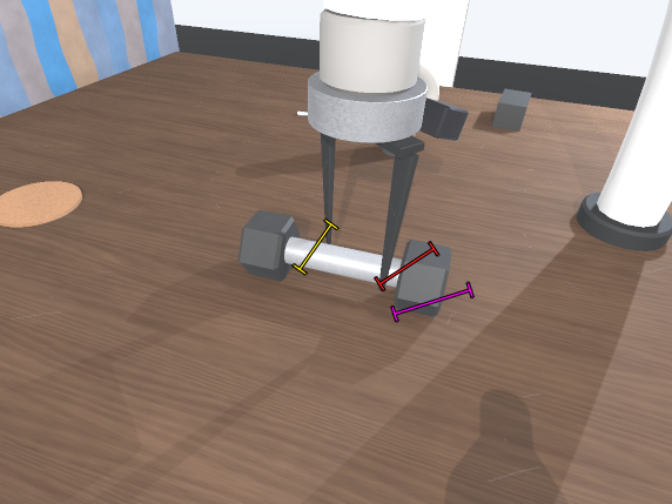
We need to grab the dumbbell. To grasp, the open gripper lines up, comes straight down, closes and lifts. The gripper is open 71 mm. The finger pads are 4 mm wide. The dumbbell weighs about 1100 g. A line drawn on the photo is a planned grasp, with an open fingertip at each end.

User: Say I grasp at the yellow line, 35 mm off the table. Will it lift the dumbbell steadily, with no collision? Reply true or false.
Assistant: false
